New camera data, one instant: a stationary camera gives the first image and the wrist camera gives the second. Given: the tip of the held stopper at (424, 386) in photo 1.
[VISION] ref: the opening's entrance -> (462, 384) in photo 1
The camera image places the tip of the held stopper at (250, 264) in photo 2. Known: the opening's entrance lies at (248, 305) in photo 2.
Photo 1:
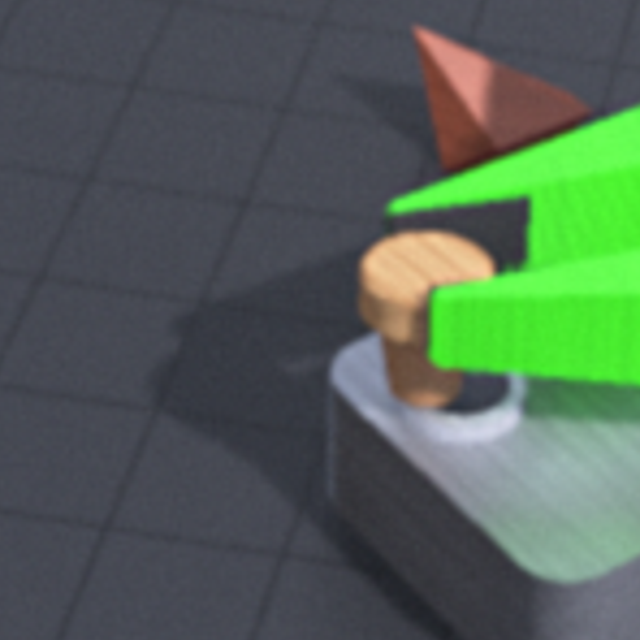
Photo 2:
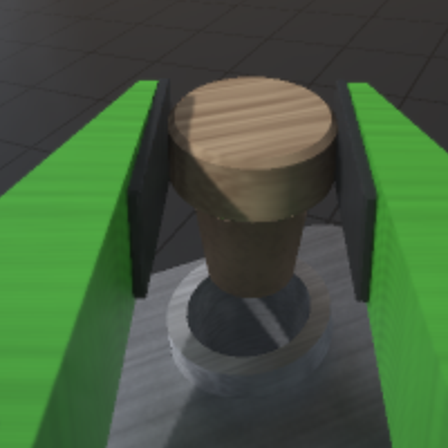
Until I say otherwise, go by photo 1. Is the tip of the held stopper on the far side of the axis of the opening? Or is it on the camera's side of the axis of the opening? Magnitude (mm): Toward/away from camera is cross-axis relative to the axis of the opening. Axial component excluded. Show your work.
Photo 1: leading end at (424, 386), opening at (462, 384)
Photo 2: leading end at (250, 264), opening at (248, 305)
Let g be the gap along the axis, d the offset away from photo 1's camera, and s the offset to the right in photo 1
s ≈ -7.4 mm
In photo 1 it looks -0.6 mm out along the axis: 0.75 g + 0.66 d = -0.6
In photo 2 it looks 1.1 mm across the axis (right is positive): 0.92 d - 0.38 s = 1.1
Solving: g = 0.8 mm, d = -1.9 mm
=> camera's side, 1.9 mm
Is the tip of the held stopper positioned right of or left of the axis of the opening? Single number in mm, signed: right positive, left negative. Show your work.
Leading end at (424, 386), opening at (462, 384)
Gap along the axis ≈ 0.9 mm
Pushed straight in, it lands at (424, 389)
Its miss has a component of 38.2 px left
Scale that way ≈ 5.16 px/mm
Offset = 38.2 / 5.16 = 7.4 mm
=> -7.4
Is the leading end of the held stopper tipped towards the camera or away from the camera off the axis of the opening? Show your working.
If it were straight, the held stopper would be seen about 49° from end-on
It's seen about 55° from end-on
Its upper end leans 55 - 49 = 6° away from the camera, so its leading end points towards the camera
=> towards
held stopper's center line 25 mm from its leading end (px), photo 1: (426, 277)
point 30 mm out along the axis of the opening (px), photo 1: (466, 264)
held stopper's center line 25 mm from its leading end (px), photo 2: (252, 129)
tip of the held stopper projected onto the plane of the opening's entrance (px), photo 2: (251, 269)
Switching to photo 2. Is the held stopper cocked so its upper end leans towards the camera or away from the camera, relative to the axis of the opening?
towards
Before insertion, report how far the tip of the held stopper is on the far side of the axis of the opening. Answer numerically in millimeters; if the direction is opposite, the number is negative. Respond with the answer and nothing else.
7.5
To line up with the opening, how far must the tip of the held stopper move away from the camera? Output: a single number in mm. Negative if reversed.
-7.5
